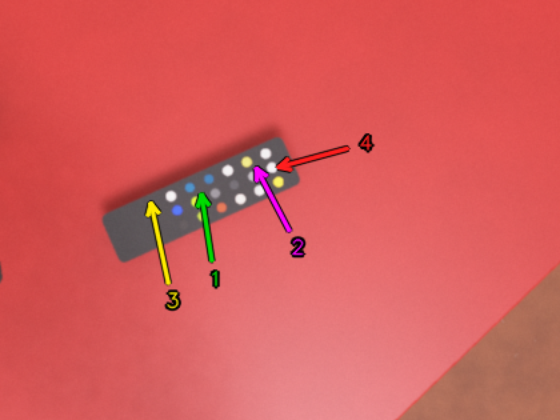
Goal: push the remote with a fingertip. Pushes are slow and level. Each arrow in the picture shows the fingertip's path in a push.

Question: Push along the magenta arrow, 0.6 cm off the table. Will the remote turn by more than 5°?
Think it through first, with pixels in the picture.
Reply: The push goes from [289, 230] to [256, 168].
In the picture, it goes mostly up.
The center of mass is at [201, 199].
The push's line passes right of the center of mass.
Pushing up, right of the center of mass, turns it counterclockwise.
Answer: Yes.
